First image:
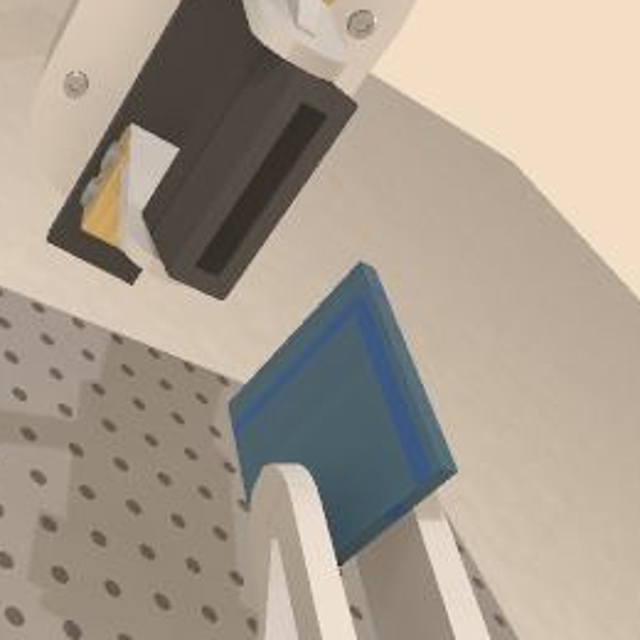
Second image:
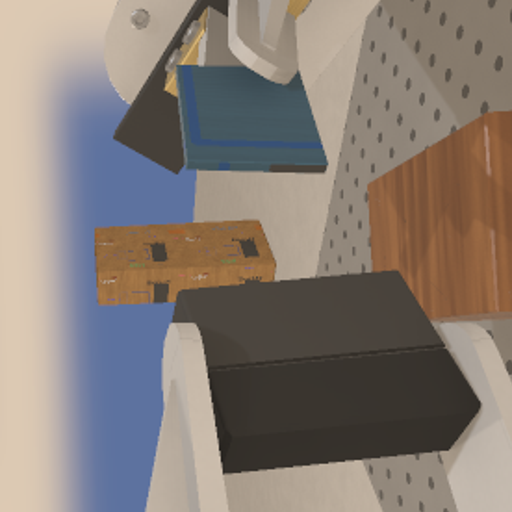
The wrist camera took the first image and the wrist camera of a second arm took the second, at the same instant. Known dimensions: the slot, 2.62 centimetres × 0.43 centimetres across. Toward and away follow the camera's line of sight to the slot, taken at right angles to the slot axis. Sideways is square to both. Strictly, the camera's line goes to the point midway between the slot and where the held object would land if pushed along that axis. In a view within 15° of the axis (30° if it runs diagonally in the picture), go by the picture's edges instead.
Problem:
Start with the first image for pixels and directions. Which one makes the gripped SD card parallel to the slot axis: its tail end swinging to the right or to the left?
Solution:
right

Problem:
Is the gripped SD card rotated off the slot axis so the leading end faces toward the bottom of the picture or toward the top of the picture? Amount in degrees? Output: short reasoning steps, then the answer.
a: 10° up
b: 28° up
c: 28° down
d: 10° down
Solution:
Leading end at (296, 339)
30 mm back along its center line: (351, 530)
If it were straight, that would be at (390, 492)
The difference has a component of 42.5 px toward the bottom of the picture
At about 8.57 px/mm, that's 42.5 / 8.57 = 5.0 mm
Its tail end leans asin(5.0 / 30) = 10° that way, so its leading end points toward the top of the picture
Final answer: a

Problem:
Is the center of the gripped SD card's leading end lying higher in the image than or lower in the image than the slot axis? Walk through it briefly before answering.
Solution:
Leading end at (296, 339), slot at (258, 194)
Gap along the axis ≈ 31.8 mm
Pushed straight in, it lands at (231, 232)
Its miss has a component of 39.0 px toward the bottom of the picture
Scale that way ≈ 6.81 px/mm
Offset = 39.0 / 6.81 = 5.7 mm
Final answer: lower

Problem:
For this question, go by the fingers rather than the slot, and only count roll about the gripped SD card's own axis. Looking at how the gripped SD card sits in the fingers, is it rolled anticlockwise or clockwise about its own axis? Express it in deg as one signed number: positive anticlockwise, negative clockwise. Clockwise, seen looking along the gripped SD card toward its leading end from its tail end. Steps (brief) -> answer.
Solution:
Across its leading end, its midline runs from (234, 405) to (367, 263)
Square in the fingers, that would run from (273, 414) to (322, 252)
So it's rolled about 26° clockwise
Final answer: -26

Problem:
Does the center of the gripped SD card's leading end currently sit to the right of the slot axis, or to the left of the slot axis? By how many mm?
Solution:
left, 2.9 mm

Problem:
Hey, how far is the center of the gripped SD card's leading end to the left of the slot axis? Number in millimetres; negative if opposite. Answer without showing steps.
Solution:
2.9
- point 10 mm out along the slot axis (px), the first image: (277, 221)
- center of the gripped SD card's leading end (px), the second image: (256, 167)
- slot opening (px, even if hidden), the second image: (281, 304)
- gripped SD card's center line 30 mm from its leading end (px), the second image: (237, 75)
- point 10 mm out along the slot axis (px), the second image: (259, 257)
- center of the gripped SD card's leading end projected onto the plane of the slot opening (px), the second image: (324, 299)

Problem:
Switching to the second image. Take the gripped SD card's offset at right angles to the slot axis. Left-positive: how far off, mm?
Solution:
-5.6 mm
